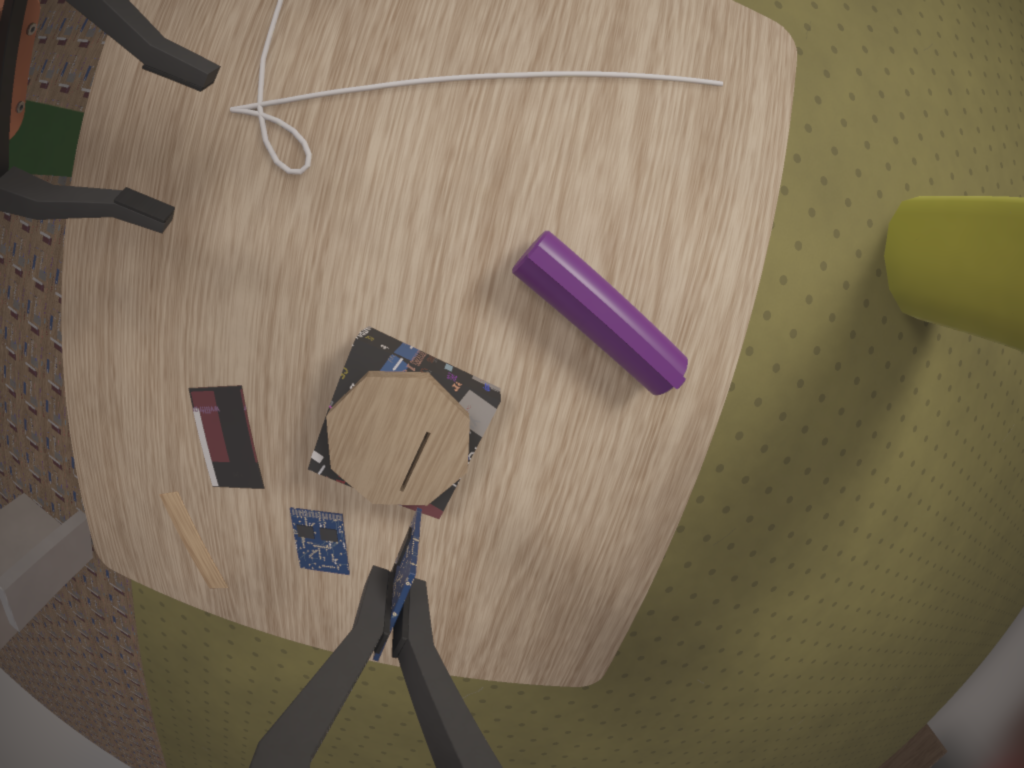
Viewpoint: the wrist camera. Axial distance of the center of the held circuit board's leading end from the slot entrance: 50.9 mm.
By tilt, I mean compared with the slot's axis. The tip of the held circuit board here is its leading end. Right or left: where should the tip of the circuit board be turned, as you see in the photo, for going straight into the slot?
left
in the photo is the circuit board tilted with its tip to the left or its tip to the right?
right
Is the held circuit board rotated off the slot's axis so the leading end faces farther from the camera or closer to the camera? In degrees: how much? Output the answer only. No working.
Farther, 12 degrees
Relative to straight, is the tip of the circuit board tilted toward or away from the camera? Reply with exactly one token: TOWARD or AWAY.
AWAY
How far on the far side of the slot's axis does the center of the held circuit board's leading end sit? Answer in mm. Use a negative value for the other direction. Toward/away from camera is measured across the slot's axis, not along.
4.7
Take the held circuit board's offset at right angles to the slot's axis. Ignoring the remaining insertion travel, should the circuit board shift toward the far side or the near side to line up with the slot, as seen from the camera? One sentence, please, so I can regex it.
It should shift toward the near side.
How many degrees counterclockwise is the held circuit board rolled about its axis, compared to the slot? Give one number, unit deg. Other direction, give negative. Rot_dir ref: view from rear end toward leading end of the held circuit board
1
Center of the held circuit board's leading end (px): [403, 546]
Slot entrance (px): [414, 462]
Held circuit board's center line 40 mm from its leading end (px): [393, 615]
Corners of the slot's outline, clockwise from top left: [426, 431], [430, 433], [403, 492], [399, 490]
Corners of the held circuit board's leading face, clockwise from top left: [417, 507], [421, 508], [390, 583], [386, 581]
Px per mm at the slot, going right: 2.3
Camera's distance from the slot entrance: 19.9 cm
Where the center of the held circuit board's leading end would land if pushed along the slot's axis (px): [410, 471]
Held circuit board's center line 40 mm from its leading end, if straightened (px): [397, 638]
